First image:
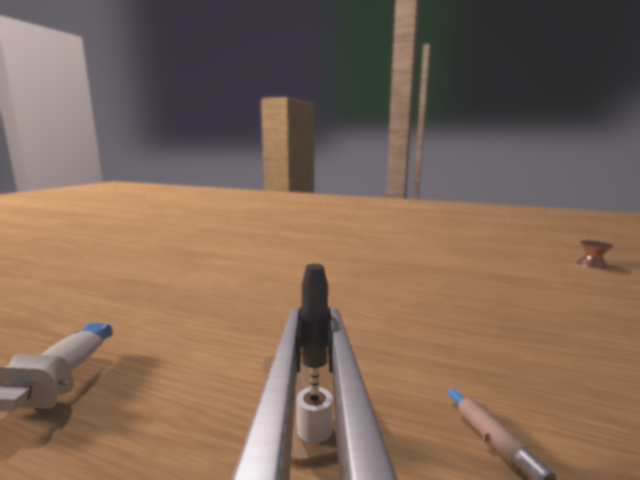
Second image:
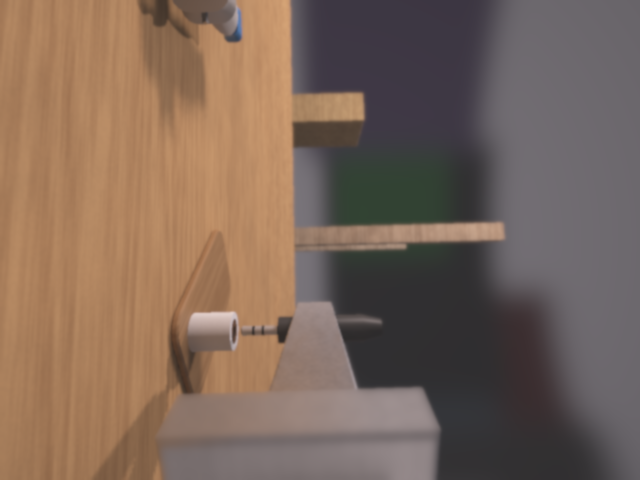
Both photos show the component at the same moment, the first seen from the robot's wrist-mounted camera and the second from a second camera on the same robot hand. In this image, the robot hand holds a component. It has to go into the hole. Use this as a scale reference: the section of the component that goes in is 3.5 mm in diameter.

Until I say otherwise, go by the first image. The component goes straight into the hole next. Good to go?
Yes. It's lined up and straight, so guide it straight in.

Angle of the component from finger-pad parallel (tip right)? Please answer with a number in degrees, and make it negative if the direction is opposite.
0.0
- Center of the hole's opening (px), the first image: (314, 398)
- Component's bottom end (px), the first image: (314, 392)
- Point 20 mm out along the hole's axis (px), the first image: (314, 353)
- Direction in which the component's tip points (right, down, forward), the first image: [0.00, 0.97, 0.26]
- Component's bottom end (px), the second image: (241, 331)
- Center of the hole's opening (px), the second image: (234, 331)
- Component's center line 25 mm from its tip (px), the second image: (308, 329)
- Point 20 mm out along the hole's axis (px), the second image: (287, 329)
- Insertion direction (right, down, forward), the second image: [-1.00, 0.02, -0.01]
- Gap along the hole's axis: 2.6 mm
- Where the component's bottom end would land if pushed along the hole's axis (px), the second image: (234, 331)
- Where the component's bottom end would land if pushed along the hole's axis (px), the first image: (314, 398)
